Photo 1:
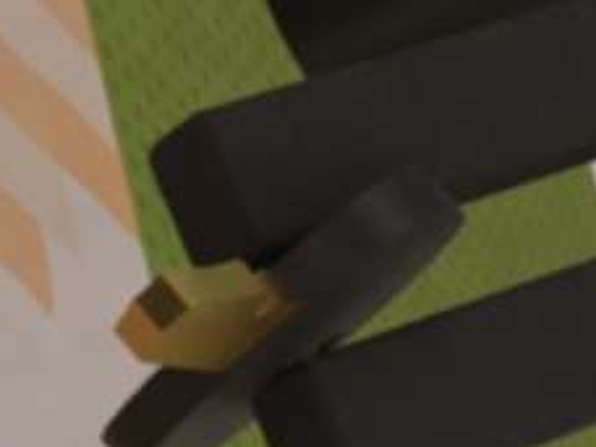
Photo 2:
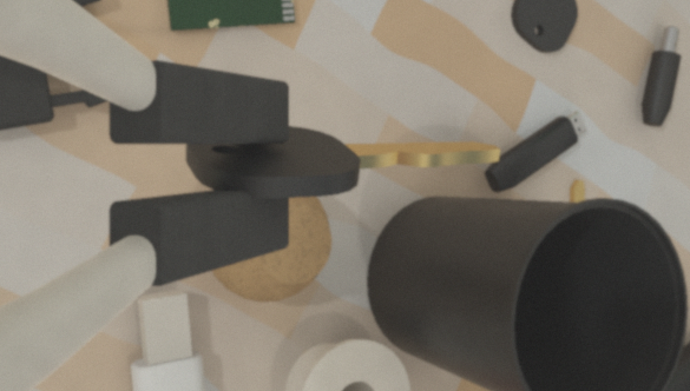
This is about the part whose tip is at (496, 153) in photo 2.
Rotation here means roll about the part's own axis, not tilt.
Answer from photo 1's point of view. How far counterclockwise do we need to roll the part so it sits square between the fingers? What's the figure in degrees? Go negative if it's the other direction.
-18
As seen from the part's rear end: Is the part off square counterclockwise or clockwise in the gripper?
clockwise
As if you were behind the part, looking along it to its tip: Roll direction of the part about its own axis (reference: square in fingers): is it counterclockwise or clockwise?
clockwise
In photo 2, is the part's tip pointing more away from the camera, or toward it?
away
